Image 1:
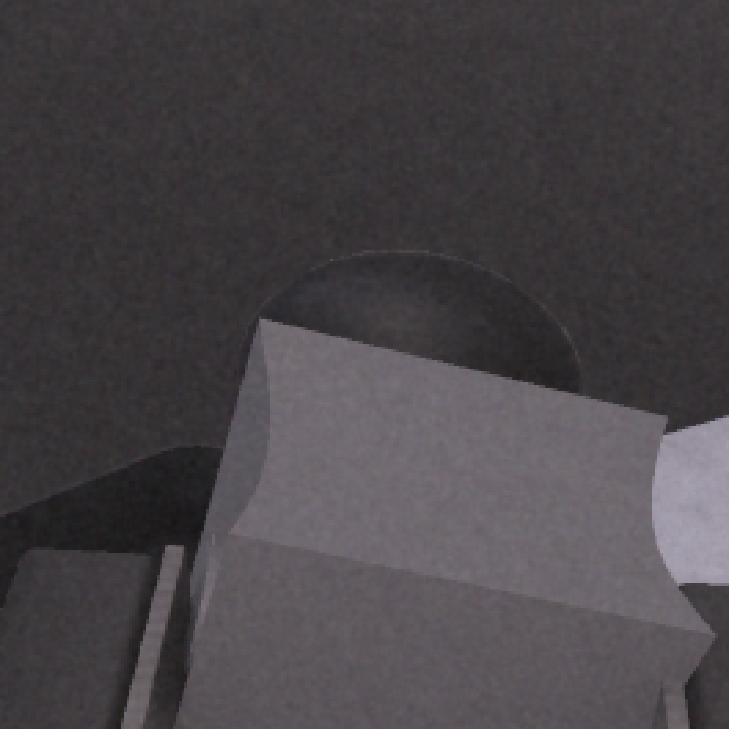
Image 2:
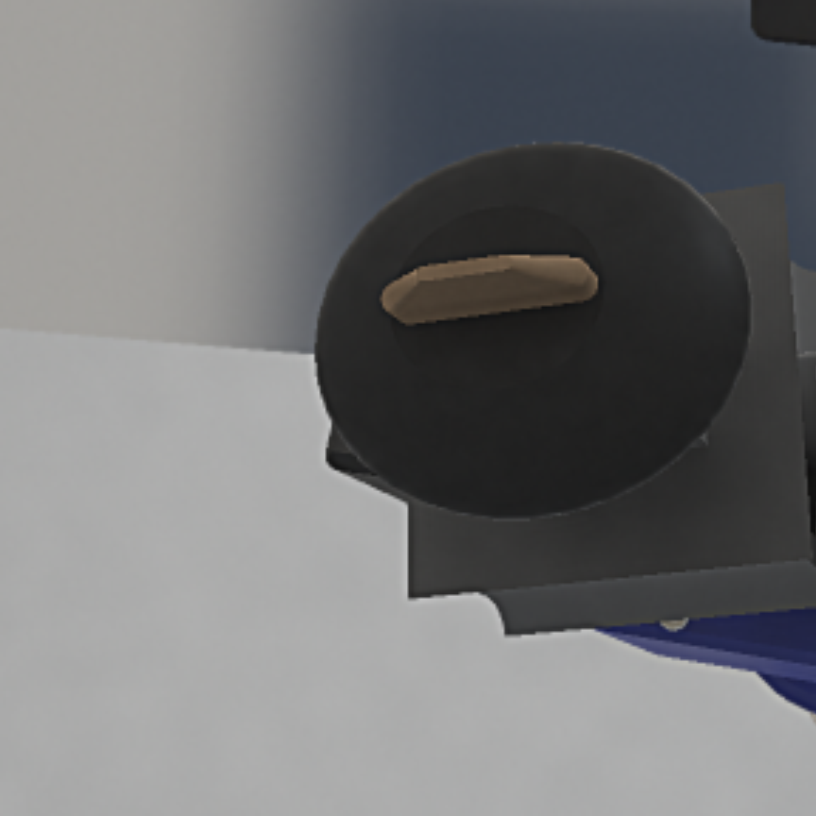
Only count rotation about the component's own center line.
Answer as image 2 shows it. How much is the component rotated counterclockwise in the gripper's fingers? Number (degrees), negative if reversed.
14
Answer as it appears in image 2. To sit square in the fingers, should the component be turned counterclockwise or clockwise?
Clockwise
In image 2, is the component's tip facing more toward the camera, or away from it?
Toward
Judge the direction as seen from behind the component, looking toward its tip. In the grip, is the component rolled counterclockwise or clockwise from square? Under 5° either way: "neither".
Clockwise
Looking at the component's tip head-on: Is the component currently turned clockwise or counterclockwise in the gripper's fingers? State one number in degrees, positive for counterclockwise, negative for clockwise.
14
